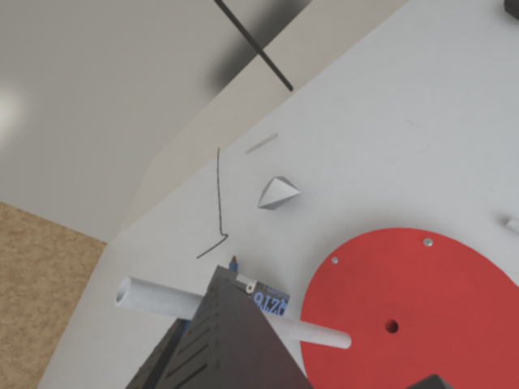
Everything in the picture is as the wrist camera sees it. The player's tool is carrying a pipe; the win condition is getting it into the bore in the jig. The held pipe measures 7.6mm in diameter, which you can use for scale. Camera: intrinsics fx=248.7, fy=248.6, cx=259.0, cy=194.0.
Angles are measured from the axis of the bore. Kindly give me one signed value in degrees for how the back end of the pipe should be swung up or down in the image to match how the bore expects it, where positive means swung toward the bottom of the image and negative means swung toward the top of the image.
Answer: -3°
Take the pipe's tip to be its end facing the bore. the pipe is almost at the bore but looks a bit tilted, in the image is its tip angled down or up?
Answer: its tip is angled up.
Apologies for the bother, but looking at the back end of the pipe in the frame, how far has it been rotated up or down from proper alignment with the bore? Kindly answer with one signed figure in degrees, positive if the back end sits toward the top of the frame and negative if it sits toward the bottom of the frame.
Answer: -3°
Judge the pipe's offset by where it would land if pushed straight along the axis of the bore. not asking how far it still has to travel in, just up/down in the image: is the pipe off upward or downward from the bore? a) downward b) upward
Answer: a
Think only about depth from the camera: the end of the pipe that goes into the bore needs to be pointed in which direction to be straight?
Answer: Toward the camera
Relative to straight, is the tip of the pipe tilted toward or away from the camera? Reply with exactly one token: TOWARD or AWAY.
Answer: AWAY
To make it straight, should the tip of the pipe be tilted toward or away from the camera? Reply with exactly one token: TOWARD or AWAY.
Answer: TOWARD
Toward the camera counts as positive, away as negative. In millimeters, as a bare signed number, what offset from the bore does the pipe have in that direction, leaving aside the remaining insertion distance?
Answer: -13
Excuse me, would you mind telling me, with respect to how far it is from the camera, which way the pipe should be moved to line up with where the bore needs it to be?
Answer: Nearer the camera
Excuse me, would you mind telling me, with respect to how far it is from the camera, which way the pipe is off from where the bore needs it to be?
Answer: Too far from the camera
